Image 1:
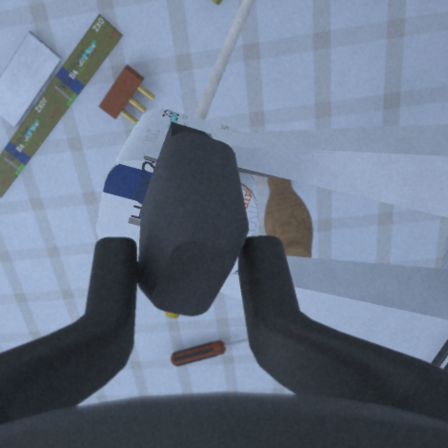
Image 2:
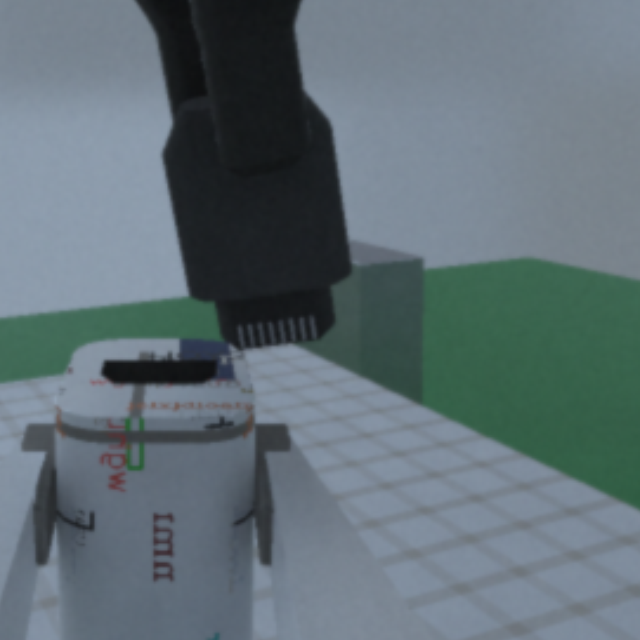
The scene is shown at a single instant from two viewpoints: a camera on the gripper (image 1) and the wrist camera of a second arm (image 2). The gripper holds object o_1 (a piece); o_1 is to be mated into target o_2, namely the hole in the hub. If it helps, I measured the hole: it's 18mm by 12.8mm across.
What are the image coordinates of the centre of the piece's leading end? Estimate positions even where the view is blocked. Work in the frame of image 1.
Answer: [185, 163]
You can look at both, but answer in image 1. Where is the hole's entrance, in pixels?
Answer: [174, 222]
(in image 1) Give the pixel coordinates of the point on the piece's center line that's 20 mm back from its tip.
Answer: [188, 219]
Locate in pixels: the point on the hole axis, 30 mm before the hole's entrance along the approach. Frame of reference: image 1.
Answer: [160, 289]
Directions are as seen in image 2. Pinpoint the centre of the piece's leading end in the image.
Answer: [278, 328]
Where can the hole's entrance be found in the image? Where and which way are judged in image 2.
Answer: [159, 371]
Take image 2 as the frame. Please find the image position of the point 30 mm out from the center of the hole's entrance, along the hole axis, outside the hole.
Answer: [158, 176]
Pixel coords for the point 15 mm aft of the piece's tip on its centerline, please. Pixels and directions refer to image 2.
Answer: [262, 237]
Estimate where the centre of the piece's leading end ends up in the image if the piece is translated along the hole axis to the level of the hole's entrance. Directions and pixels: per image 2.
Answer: [277, 369]
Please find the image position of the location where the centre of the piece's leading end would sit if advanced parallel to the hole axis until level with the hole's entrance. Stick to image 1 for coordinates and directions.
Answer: [187, 153]
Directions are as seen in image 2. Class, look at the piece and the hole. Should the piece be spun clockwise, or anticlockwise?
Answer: anticlockwise
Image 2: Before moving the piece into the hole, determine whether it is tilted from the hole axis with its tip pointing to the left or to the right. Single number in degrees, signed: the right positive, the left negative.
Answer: +10
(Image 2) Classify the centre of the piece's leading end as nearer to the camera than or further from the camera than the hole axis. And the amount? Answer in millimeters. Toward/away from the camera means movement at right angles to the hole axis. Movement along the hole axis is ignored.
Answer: 2.2 mm further
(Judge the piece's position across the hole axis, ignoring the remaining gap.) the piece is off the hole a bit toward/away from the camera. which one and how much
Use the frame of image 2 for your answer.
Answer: away, 2.2 mm
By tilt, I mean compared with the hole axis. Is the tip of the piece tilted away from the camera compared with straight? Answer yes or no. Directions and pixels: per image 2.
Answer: yes
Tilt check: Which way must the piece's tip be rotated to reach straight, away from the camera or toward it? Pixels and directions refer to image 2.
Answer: The tip must be rotated 9° toward the camera.
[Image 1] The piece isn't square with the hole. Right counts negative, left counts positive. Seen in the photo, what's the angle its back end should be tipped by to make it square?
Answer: 8°
